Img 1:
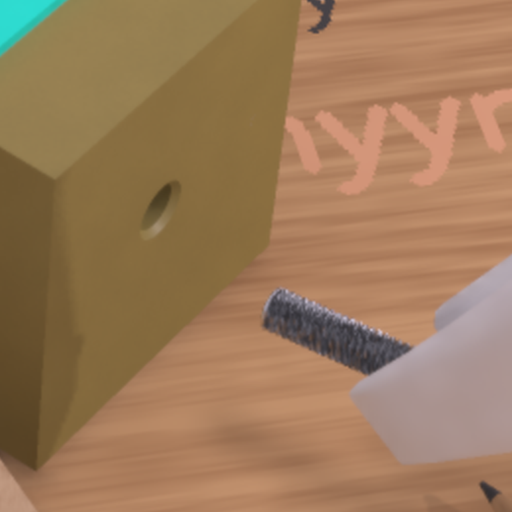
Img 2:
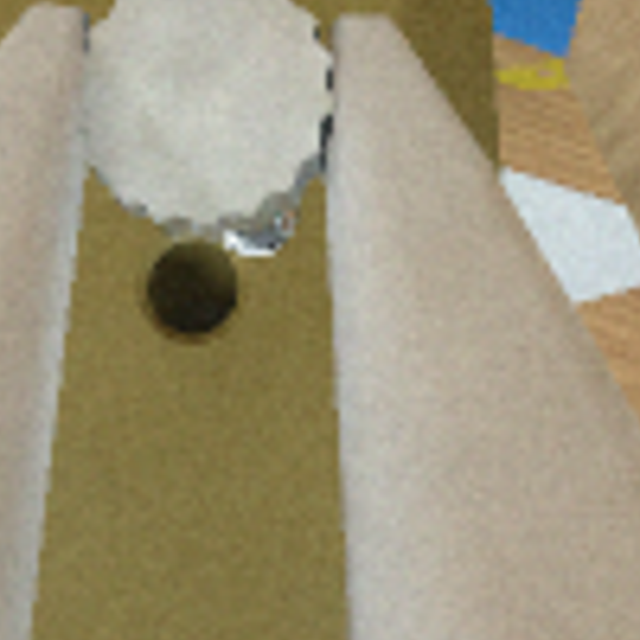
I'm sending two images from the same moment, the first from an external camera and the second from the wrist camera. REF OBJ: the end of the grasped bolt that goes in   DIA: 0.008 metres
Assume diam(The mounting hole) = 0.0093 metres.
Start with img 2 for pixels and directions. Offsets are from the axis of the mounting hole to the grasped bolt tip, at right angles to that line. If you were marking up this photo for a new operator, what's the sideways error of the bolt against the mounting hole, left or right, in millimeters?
Right, 6.7 mm

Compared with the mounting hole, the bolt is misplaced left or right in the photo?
Right

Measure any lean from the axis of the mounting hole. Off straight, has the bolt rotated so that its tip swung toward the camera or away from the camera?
Away from the camera

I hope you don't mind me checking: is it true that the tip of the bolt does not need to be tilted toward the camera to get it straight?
No

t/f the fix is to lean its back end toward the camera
false

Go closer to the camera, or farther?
Farther.

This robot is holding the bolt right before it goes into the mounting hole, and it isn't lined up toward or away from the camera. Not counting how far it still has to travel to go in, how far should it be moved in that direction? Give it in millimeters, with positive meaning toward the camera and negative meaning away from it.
-2.5 mm

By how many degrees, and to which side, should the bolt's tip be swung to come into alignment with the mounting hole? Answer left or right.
5 degrees, left

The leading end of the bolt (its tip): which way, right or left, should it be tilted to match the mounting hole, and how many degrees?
Left, 5°
